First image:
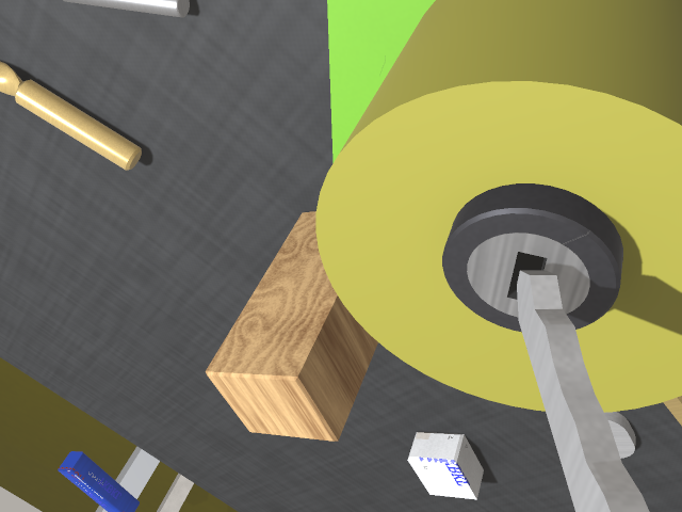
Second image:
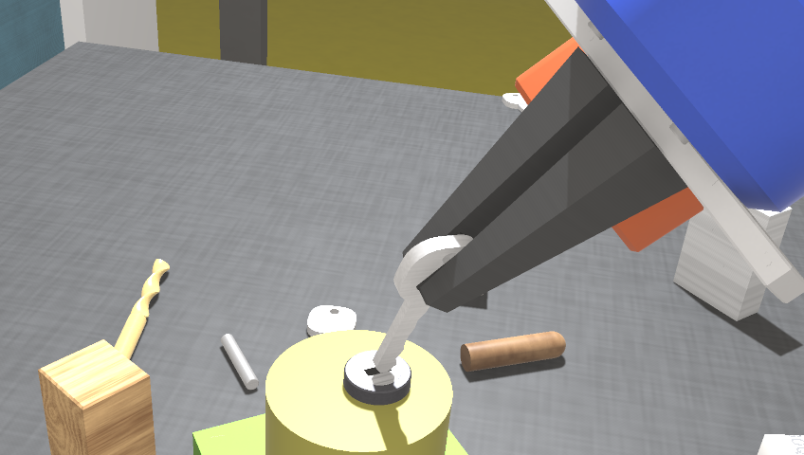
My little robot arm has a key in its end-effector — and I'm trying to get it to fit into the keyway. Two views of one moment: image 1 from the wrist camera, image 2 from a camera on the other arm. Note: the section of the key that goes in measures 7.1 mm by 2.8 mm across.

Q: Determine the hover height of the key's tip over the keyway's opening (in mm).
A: 0.7 mm
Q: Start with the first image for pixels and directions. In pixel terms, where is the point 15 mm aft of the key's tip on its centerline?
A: (568, 387)
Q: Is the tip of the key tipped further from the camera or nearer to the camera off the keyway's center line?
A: further
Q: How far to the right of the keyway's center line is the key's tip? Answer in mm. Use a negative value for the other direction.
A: 0.5
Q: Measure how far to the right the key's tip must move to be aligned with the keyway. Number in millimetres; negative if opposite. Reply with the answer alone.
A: -0.5
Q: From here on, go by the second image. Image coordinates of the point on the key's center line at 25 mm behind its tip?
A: (411, 314)
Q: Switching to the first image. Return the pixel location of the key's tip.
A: (531, 277)
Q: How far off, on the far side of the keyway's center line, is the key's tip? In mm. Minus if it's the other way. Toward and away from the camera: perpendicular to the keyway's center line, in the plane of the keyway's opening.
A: -1.0
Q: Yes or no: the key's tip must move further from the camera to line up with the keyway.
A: yes
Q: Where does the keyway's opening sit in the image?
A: (526, 278)
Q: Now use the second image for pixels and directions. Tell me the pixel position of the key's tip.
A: (382, 368)
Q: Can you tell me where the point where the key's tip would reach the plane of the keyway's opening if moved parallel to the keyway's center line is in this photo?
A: (381, 370)
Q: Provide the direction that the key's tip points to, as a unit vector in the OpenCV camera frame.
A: [-0.32, 0.67, 0.67]
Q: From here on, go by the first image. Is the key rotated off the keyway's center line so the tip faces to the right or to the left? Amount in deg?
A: left, 20°
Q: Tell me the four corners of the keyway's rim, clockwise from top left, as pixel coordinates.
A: (518, 251), (547, 257), (534, 303), (507, 297)
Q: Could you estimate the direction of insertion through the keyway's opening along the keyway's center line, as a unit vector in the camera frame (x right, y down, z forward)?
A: [0.35, -0.67, 0.66]
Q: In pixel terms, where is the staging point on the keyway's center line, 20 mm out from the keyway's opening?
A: (490, 433)
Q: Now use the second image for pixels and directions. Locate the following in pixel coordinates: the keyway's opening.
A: (377, 370)
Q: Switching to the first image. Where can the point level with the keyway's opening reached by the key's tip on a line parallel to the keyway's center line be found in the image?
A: (532, 273)
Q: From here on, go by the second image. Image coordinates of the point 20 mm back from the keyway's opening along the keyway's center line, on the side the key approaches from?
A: (382, 311)
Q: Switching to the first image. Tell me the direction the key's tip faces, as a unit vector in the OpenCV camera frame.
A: [0.00, -0.63, 0.78]
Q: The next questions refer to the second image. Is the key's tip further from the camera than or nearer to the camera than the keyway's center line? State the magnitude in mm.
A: further, 0.1 mm
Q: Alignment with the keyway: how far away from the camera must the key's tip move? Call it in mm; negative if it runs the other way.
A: -0.1
